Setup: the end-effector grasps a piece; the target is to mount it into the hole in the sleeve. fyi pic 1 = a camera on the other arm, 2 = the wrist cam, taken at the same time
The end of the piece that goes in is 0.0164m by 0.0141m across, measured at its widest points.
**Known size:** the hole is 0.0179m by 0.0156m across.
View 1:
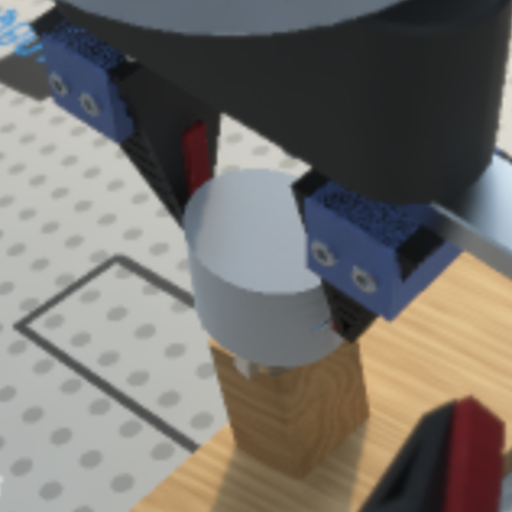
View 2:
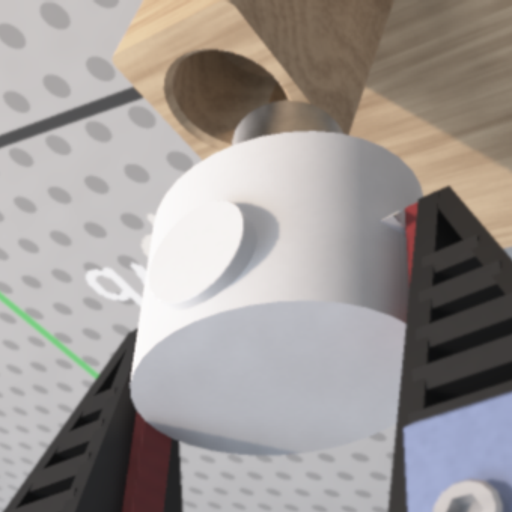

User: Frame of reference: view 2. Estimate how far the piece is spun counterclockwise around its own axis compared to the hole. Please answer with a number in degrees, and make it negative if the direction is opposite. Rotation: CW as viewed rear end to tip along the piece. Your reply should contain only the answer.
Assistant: -1

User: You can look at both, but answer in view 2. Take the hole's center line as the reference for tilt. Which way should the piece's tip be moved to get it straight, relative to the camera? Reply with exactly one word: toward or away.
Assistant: toward

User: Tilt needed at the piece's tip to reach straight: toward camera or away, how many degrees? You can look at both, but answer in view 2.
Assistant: Toward, 8°

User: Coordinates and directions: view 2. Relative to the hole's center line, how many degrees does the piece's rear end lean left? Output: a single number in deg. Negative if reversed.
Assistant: -12

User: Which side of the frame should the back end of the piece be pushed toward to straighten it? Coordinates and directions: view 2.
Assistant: Left

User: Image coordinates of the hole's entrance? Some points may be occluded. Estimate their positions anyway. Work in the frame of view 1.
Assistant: (280, 325)

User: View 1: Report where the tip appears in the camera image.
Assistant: (274, 347)

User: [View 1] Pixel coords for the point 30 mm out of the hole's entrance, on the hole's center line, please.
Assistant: (257, 209)

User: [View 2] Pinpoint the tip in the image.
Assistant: (289, 143)

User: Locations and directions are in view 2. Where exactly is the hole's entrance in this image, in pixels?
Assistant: (228, 105)

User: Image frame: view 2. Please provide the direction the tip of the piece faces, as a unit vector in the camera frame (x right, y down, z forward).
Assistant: [0.04, -0.82, 0.56]

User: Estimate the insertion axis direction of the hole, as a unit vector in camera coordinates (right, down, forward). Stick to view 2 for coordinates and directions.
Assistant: [0.29, -0.83, 0.48]

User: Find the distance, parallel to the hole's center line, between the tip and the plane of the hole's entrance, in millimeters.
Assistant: 1.9 mm

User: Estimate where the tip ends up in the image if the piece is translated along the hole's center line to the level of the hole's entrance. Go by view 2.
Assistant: (292, 132)

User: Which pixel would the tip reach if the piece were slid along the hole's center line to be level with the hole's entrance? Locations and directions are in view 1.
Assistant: (276, 353)
